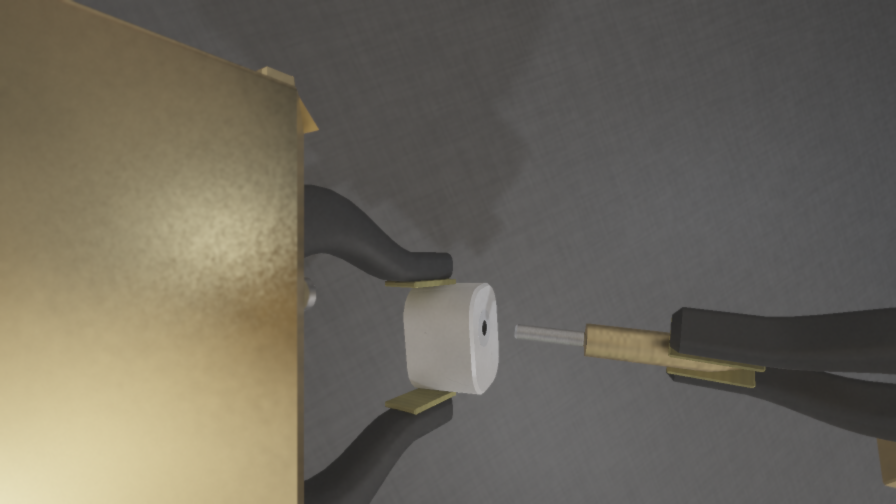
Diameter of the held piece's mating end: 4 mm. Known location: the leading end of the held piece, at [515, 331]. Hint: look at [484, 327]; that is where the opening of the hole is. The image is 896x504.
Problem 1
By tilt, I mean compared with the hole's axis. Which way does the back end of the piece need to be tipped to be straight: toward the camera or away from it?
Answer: The back end needs to be tipped toward the camera.
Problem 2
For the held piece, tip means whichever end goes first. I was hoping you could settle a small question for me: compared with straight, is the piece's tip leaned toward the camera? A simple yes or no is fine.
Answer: Yes
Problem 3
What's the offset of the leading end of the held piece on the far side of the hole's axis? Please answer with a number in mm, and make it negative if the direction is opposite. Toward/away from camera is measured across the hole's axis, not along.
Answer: 0.9
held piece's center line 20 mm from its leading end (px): [593, 340]
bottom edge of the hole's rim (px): [484, 335]
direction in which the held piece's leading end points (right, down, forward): [-0.97, -0.08, 0.22]
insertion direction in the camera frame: [-0.92, 0.02, 0.38]
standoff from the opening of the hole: 8.3 mm
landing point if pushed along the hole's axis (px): [485, 329]
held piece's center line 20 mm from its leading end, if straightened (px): [594, 334]
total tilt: 12°
